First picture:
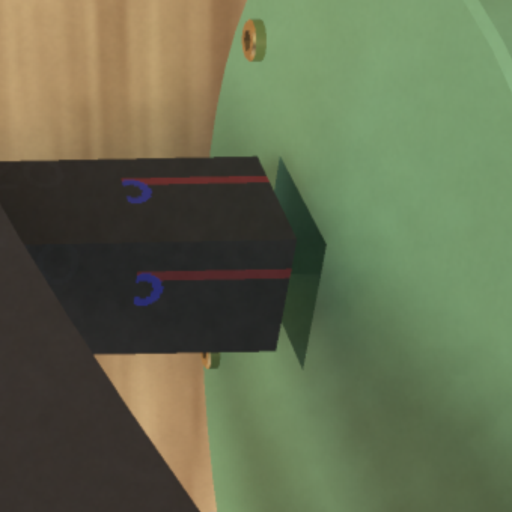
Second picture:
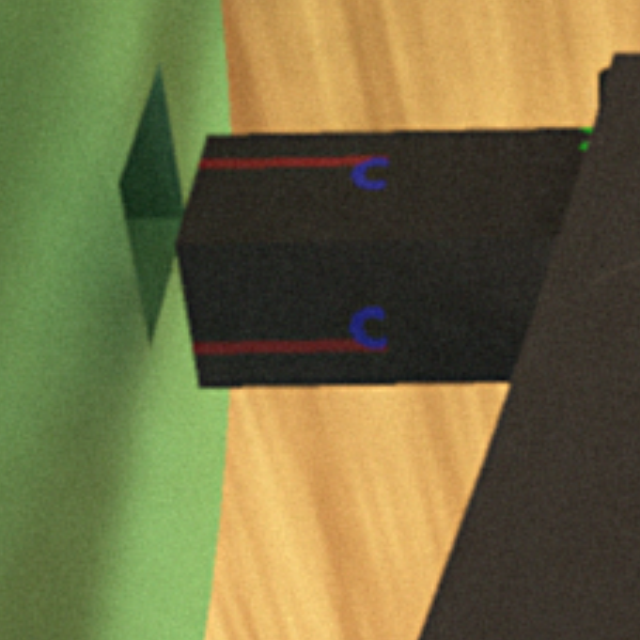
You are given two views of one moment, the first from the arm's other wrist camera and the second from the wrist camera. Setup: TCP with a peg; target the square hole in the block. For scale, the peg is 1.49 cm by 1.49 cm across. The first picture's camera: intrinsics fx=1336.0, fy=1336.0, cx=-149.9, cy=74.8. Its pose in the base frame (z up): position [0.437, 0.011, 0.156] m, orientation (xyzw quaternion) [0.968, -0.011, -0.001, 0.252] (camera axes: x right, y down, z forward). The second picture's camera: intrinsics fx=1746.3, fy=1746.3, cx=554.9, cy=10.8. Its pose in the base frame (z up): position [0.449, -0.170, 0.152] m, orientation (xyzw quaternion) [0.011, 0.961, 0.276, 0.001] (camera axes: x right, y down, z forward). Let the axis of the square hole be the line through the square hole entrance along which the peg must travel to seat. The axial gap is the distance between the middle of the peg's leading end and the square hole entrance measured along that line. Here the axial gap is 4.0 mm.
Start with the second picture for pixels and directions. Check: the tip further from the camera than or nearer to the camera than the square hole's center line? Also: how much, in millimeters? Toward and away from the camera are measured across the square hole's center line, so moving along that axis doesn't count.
0.2 mm nearer

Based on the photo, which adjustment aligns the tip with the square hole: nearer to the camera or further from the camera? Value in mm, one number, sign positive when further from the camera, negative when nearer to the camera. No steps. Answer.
0.2

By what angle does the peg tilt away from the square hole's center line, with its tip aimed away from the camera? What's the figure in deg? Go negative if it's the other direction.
0

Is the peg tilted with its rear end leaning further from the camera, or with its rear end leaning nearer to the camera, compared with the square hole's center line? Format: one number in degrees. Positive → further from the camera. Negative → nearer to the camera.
0

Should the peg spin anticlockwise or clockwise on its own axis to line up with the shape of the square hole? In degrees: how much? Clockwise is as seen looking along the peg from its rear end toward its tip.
1 deg anticlockwise

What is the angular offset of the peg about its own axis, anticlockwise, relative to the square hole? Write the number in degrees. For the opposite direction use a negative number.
-1
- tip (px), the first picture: x=266, y=252
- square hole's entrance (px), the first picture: x=291, y=260
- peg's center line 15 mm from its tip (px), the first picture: x=127, y=254
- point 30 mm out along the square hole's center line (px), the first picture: x=20, y=265
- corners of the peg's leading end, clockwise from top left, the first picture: x=257, y=156, x=296, y=239, x=276, y=351, x=240, y=263
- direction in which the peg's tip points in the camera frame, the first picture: [1.00, -0.02, -0.01]
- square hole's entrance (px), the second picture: x=155, y=202
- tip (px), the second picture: x=202, y=259
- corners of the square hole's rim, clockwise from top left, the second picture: x=159, y=61, x=186, y=218, x=150, y=348, x=118, y=183
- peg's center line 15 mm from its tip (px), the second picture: x=383, y=255
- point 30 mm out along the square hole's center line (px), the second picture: x=515, y=195
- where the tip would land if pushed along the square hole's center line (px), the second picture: x=154, y=260
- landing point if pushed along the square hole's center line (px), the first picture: x=304, y=251
